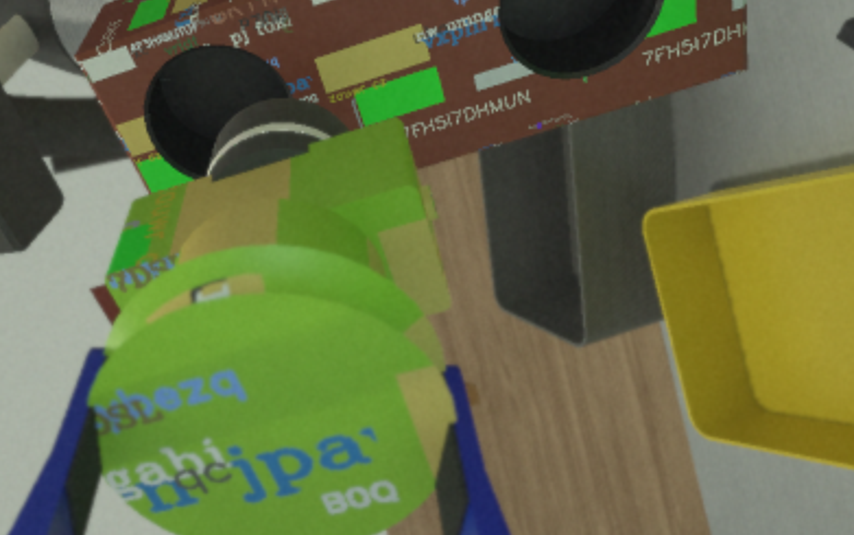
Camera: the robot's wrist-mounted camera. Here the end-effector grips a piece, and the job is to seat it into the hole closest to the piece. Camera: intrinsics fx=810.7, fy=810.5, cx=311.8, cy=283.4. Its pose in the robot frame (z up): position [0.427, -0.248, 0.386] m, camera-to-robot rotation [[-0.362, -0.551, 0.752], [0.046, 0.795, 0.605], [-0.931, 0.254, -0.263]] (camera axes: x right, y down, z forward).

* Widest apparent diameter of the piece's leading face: 141 px
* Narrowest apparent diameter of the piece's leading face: 126 px
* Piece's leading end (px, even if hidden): [286, 165]
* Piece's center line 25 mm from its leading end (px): [282, 232]
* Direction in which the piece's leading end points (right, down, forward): [0.00, -0.58, 0.81]
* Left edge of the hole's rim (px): [148, 110]

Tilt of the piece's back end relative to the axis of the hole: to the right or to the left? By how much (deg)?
1° left

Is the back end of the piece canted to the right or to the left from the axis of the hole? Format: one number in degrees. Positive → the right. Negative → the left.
-1

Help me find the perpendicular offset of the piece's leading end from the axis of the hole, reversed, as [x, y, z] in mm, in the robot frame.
[5.0, -1.1, 13.5]

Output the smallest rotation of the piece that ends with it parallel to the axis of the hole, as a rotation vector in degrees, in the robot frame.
[-1, -1, -2]
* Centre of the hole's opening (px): [220, 118]

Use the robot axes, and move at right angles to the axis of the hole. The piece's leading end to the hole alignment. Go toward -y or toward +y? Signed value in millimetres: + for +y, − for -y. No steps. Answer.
-1
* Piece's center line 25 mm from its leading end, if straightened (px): [284, 235]
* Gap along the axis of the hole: 20 mm

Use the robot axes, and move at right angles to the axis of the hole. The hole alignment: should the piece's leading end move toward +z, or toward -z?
+z

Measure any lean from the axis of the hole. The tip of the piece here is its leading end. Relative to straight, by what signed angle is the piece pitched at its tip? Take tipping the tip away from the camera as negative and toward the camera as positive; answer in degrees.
-2°

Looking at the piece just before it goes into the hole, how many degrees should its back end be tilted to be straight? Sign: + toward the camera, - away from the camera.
-2°
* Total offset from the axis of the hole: 14 mm
